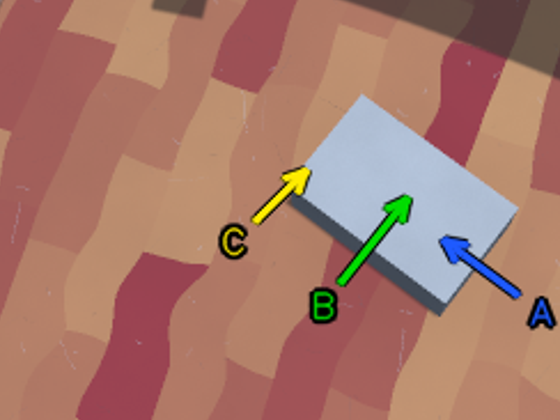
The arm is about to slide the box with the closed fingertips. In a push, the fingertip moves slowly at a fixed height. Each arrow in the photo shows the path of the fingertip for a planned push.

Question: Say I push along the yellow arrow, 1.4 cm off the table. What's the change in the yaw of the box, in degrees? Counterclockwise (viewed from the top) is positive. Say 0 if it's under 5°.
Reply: -14
